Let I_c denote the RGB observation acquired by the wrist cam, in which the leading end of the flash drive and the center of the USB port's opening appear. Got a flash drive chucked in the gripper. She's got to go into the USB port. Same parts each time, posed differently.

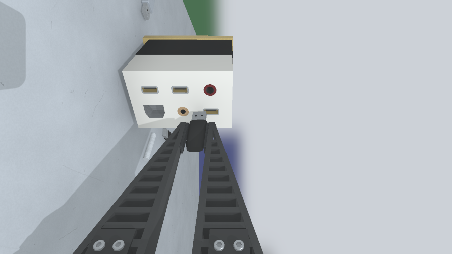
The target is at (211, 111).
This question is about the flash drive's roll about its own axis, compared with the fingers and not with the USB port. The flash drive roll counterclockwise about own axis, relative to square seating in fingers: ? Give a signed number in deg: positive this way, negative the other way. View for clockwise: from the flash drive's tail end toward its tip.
4
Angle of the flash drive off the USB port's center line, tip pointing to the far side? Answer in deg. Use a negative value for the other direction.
-7
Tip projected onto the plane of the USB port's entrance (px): (200, 111)

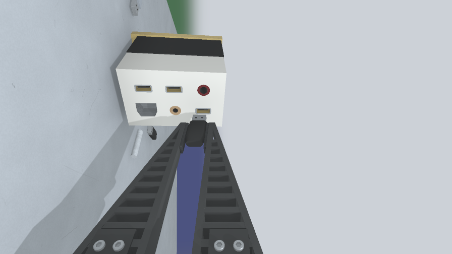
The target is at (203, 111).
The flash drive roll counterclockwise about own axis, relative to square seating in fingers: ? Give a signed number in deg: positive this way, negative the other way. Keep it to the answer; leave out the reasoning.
0
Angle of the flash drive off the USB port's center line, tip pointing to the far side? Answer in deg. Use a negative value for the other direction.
7
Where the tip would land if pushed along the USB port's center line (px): (199, 110)

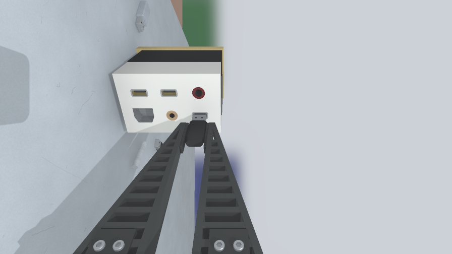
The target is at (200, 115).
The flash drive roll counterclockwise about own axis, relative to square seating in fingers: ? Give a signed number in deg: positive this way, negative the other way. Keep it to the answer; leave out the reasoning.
0
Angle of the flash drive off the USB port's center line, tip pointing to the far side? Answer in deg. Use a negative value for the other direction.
0
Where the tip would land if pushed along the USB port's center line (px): (200, 115)

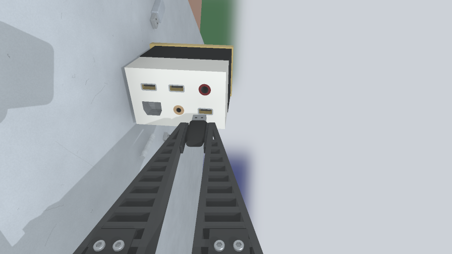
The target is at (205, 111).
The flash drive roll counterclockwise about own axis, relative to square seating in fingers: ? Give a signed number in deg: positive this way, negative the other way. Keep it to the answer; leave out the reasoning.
0
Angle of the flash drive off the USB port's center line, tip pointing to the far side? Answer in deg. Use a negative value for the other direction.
2
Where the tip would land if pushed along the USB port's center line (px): (201, 110)

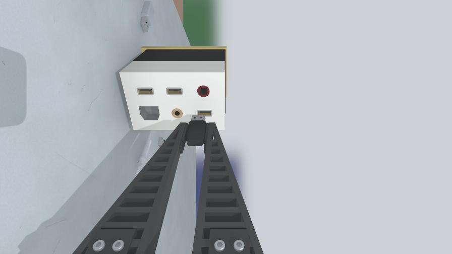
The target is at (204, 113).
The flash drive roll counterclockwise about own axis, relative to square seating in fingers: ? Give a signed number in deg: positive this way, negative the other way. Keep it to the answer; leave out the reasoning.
0
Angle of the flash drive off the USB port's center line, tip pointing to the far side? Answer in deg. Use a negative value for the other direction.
2
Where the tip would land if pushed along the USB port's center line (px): (199, 113)

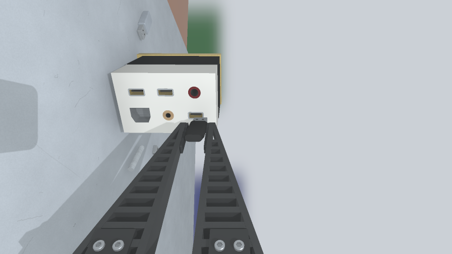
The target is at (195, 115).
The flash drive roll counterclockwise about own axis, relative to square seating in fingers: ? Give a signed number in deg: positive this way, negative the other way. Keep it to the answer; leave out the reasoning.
0
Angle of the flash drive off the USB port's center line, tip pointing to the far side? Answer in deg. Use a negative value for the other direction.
5
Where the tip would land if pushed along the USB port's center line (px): (201, 117)

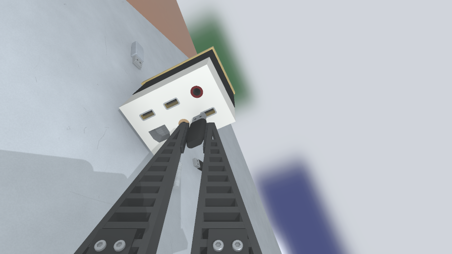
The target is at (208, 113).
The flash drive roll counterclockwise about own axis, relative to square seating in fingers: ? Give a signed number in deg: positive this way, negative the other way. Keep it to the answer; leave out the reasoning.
27
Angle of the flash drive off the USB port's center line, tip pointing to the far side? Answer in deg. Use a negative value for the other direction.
-5
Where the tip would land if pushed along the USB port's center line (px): (200, 115)
